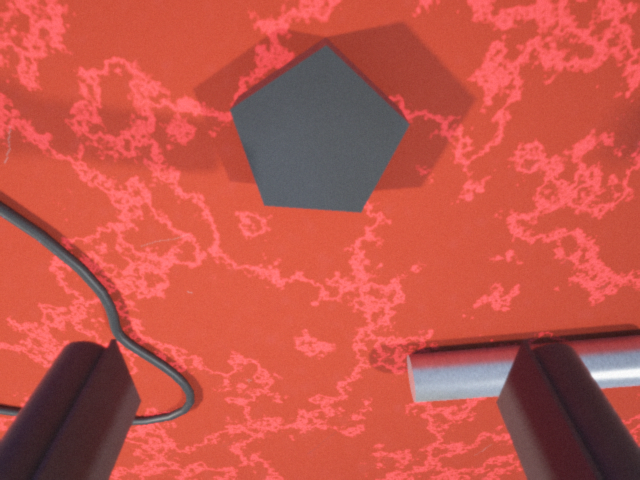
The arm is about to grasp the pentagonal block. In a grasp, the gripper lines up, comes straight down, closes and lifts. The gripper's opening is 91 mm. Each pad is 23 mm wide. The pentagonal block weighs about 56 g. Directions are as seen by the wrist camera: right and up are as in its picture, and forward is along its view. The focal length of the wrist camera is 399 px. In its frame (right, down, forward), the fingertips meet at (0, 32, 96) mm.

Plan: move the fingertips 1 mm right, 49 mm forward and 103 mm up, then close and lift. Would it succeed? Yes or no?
No
